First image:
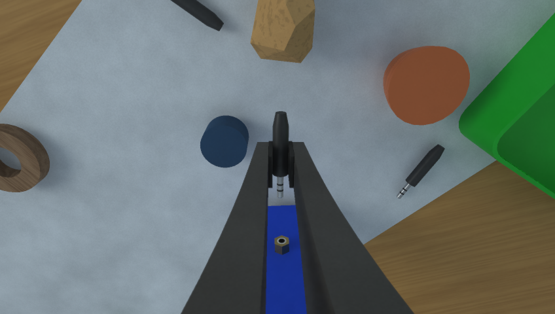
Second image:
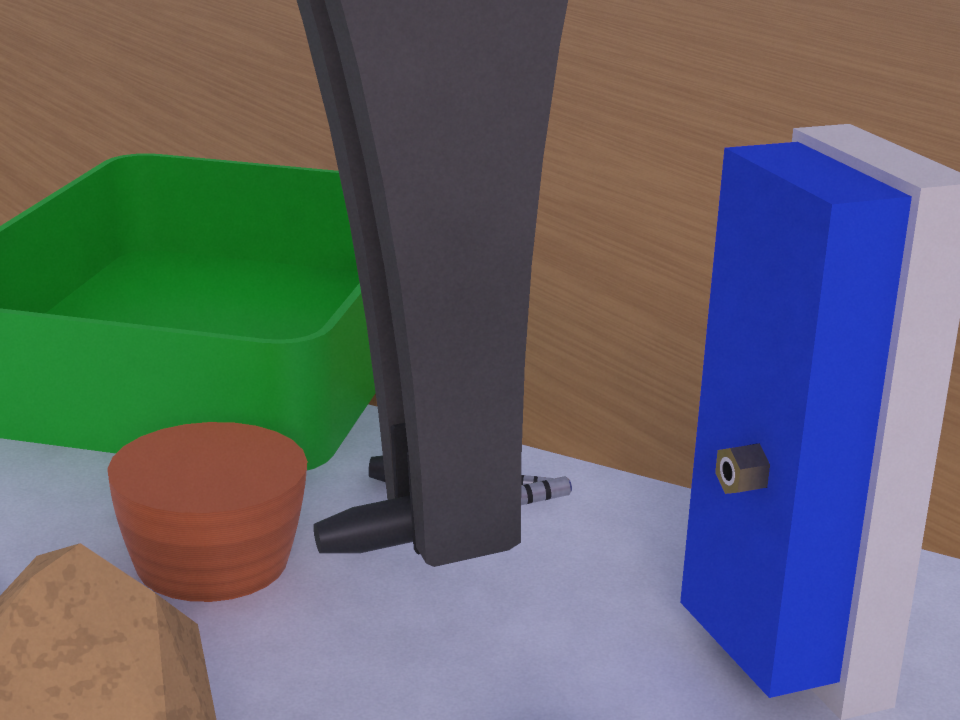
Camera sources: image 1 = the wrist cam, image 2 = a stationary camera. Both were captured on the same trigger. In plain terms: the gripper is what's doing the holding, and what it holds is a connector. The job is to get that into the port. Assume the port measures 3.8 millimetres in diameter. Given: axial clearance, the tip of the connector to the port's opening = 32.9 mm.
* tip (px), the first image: (280,197)
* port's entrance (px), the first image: (281,240)
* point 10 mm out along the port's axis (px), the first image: (281,227)
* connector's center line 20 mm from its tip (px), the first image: (280,163)
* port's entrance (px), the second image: (727,471)
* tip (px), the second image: (569,485)
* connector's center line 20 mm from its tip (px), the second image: (464,507)
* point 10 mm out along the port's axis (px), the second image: (680,478)
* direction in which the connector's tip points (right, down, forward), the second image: [0.94, -0.17, 0.28]
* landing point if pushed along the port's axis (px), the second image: (729,459)
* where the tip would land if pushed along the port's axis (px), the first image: (281,243)
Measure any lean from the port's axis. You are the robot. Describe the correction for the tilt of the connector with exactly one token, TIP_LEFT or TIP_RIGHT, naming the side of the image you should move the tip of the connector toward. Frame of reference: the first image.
TIP_RIGHT
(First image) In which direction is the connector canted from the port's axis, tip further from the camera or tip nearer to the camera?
nearer
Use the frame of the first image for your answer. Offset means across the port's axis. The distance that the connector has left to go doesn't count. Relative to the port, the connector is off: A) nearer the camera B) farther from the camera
A
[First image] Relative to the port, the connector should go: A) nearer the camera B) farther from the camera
B
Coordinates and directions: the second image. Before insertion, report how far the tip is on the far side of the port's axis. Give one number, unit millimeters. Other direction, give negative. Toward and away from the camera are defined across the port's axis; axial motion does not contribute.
-1
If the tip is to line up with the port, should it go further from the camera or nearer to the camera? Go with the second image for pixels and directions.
further
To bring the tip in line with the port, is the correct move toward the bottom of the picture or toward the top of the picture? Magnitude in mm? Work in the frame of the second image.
down, 2 mm
